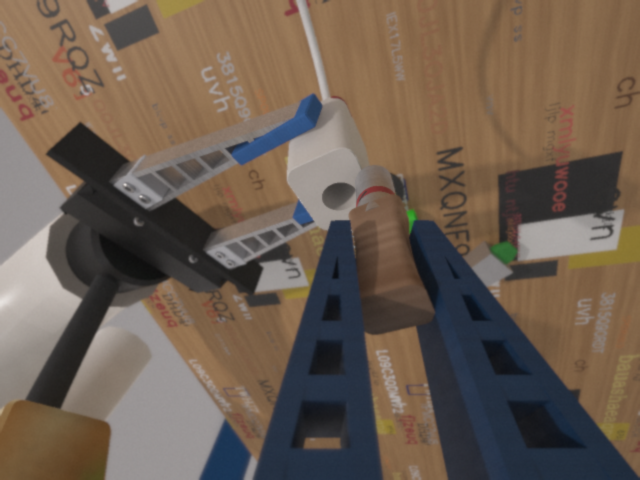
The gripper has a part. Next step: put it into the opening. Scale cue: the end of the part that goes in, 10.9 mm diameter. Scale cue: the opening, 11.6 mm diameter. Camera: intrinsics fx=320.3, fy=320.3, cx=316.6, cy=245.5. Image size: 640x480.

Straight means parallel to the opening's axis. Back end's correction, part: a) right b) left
a

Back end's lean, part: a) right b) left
b

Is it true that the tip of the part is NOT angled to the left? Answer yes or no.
yes

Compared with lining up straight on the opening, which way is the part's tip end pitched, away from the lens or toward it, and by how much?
Away from the lens, 10°

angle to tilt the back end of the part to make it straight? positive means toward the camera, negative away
-10°

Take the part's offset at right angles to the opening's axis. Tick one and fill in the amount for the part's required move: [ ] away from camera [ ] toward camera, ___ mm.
Away from camera, 5 mm

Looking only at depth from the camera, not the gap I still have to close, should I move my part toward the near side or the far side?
Toward the far side.

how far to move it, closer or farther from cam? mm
farther, 5 mm

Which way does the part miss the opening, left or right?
right

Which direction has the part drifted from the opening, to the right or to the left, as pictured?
It has drifted to the right.
